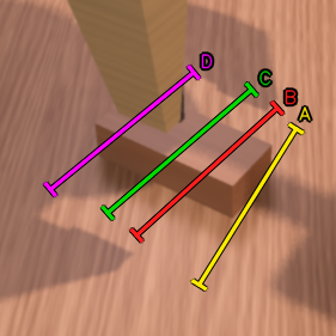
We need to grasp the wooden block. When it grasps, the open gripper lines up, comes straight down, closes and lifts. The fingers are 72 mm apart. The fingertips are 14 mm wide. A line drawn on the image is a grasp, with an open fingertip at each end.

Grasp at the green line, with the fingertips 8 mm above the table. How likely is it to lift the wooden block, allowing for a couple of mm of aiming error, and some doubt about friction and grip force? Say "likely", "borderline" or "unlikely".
likely
